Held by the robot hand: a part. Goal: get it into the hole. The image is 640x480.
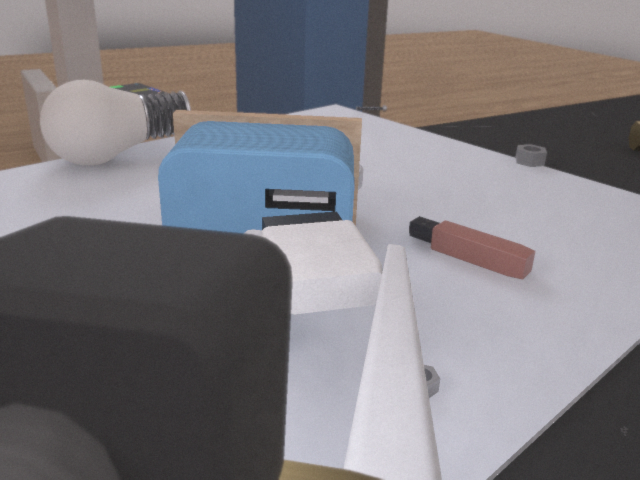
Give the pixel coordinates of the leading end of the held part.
[299, 223]
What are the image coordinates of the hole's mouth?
[300, 200]
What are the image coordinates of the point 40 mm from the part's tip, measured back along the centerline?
[332, 285]
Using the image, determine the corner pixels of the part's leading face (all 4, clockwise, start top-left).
[261, 216], [336, 210], [335, 229], [262, 236]
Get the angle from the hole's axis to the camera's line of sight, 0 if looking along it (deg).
23°
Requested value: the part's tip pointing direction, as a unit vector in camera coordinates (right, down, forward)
[-0.26, -0.43, 0.87]
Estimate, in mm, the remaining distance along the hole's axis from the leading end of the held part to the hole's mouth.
22.1 mm
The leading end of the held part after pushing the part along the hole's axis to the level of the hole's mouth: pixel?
[304, 197]
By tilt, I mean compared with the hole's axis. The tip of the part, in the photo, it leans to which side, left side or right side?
left
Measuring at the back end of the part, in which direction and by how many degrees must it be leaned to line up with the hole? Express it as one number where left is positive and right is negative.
+17°
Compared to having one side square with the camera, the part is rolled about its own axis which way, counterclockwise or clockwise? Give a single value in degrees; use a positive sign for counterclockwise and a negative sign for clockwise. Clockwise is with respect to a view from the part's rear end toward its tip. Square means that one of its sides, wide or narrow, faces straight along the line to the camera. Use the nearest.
-26
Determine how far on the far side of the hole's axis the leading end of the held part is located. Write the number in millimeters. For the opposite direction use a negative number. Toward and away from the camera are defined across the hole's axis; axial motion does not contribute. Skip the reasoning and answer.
-1.2
